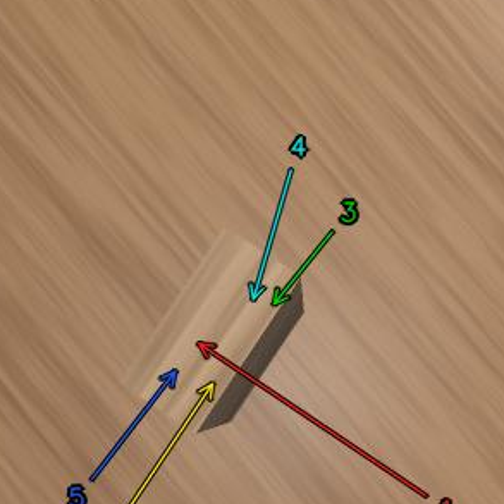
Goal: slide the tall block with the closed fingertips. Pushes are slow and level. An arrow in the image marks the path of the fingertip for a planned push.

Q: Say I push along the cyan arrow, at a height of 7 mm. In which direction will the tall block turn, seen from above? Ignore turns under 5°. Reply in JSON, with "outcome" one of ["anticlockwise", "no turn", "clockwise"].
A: {"outcome": "no turn"}
